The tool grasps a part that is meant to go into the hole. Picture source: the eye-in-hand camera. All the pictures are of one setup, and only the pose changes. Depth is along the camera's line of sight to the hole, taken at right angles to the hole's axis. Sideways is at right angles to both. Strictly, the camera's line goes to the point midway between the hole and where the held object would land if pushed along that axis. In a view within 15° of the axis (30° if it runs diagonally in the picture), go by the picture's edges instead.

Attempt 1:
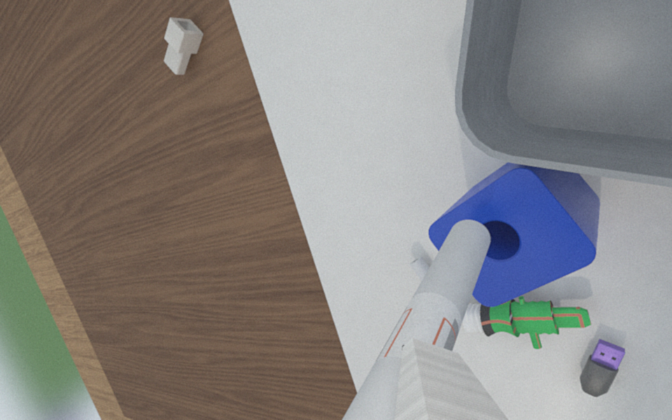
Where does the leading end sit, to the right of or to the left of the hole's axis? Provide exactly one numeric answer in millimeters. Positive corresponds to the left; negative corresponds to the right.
+8
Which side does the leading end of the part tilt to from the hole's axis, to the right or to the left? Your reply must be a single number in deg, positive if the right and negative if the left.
-5
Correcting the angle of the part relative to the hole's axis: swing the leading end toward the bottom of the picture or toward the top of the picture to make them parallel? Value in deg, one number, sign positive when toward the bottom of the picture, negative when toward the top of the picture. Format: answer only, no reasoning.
+3
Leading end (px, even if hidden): (470,236)
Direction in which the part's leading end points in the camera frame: [0.46, -0.37, 0.81]

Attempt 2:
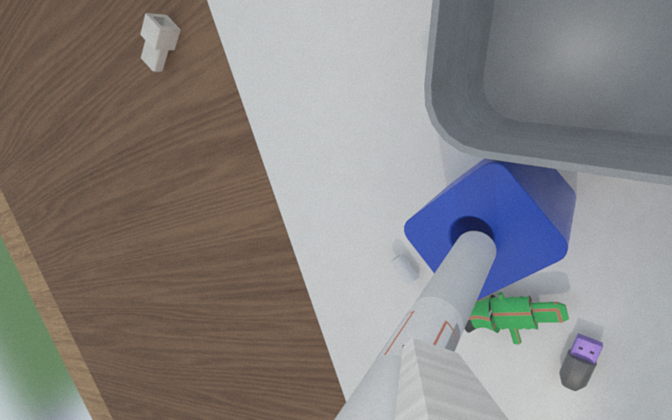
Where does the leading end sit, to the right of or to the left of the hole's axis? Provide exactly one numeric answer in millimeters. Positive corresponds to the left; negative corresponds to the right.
-4
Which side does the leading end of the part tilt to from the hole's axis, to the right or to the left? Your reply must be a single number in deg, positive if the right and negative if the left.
-2
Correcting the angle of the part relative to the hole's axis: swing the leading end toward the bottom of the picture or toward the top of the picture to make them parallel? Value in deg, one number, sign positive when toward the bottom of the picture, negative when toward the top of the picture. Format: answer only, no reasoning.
-1
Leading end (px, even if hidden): (476,248)
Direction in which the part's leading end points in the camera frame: [0.50, -0.31, 0.81]

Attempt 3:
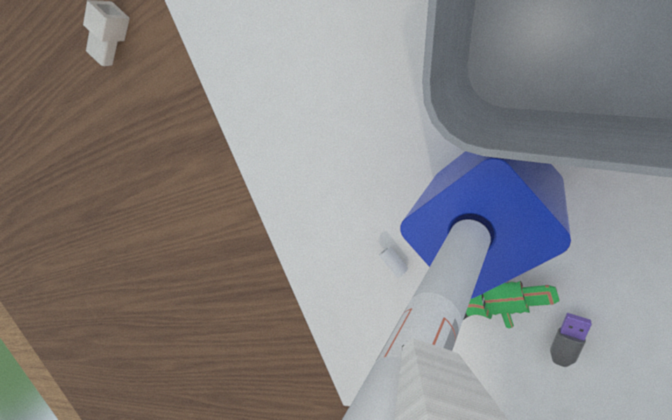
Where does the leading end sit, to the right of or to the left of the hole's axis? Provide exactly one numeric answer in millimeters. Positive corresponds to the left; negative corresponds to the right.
0
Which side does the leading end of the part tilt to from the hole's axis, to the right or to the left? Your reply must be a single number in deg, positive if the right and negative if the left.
+2
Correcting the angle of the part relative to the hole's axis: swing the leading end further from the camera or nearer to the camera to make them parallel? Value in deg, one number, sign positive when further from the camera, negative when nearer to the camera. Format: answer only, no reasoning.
-1
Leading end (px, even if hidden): (470,236)
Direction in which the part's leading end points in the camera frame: [0.46, -0.37, 0.81]

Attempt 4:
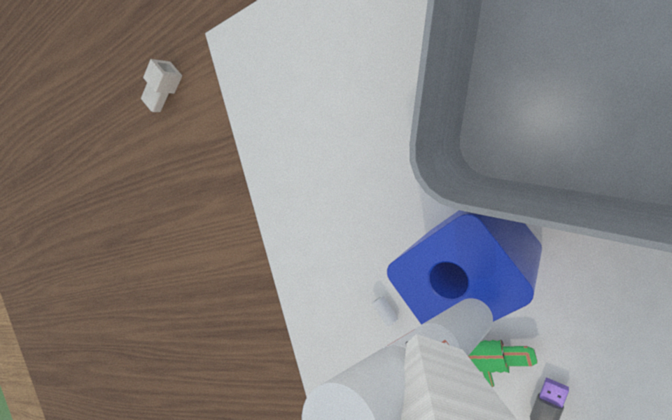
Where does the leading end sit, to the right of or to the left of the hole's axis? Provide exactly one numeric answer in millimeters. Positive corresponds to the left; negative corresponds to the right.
-16
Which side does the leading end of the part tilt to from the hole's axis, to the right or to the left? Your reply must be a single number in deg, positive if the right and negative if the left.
+8
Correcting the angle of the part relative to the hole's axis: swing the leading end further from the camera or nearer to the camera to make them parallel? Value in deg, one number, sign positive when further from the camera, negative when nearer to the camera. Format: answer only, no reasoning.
-13
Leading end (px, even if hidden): (473,317)
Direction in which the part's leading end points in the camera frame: [0.51, 0.06, 0.86]

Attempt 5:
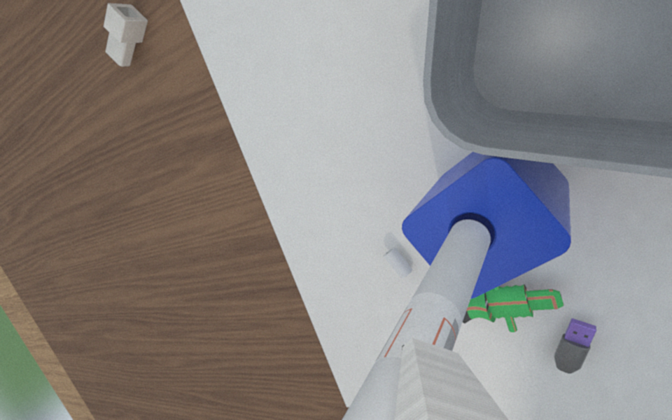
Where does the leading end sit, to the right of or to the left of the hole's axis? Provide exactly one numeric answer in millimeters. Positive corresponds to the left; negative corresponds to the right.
0
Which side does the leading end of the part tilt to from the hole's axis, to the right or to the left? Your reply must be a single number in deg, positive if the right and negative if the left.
0
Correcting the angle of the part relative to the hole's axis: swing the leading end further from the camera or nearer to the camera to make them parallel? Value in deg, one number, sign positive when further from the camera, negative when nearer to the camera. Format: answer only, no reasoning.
0
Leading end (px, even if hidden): (470,236)
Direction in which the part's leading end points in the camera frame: [0.46, -0.37, 0.81]

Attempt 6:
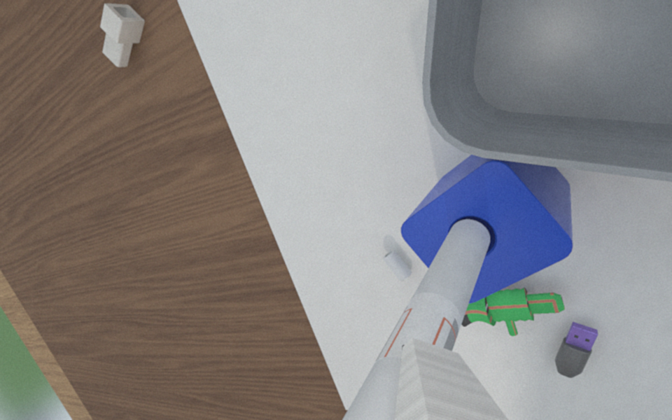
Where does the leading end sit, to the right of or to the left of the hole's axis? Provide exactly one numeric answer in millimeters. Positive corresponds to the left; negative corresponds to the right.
+1
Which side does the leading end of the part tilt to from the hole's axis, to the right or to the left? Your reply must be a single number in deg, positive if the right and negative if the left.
0
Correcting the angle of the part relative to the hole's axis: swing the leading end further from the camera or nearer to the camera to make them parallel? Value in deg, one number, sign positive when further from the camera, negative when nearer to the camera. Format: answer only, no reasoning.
0
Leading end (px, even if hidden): (469,236)
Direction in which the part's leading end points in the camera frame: [0.46, -0.37, 0.81]
